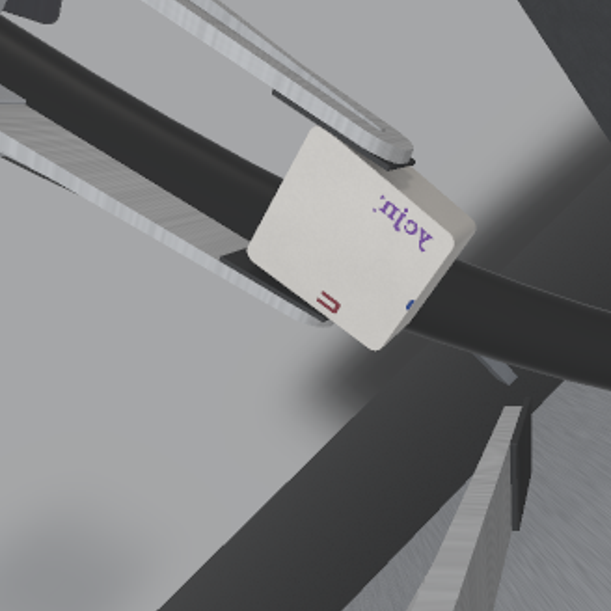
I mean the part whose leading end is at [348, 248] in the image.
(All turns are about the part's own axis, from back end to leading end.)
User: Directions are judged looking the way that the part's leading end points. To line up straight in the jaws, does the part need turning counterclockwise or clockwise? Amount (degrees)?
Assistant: 8° clockwise
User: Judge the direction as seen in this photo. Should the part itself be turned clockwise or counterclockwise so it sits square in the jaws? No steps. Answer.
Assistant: Counterclockwise
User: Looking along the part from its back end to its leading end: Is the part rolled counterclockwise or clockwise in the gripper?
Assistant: Counterclockwise
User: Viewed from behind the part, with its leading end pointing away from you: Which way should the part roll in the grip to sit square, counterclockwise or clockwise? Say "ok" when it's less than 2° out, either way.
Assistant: Clockwise
